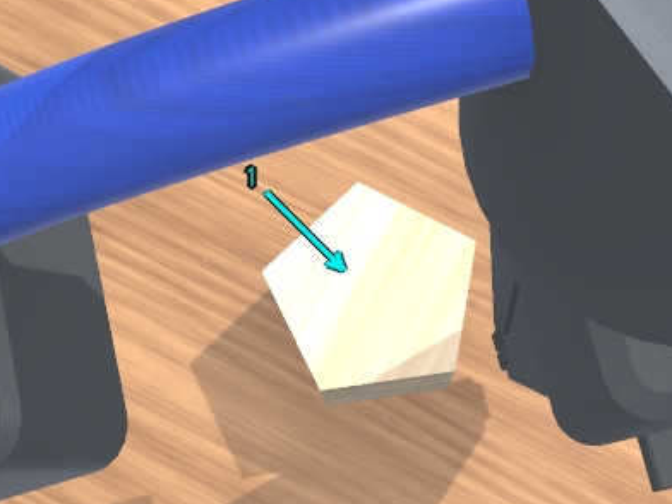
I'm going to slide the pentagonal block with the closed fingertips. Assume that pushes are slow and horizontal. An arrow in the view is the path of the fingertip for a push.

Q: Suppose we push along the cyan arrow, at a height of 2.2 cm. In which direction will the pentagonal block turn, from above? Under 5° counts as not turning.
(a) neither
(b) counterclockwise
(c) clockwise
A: a
